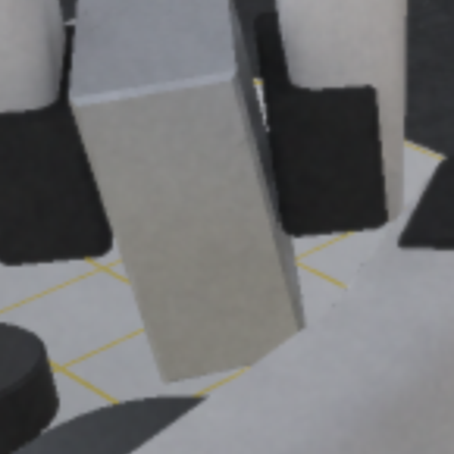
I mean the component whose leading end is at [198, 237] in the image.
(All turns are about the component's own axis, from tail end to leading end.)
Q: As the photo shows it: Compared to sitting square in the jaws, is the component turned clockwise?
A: No
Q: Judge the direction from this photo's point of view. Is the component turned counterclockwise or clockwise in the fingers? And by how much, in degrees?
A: 6° counterclockwise
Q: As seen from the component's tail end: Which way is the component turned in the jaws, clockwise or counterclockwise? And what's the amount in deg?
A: 6° clockwise
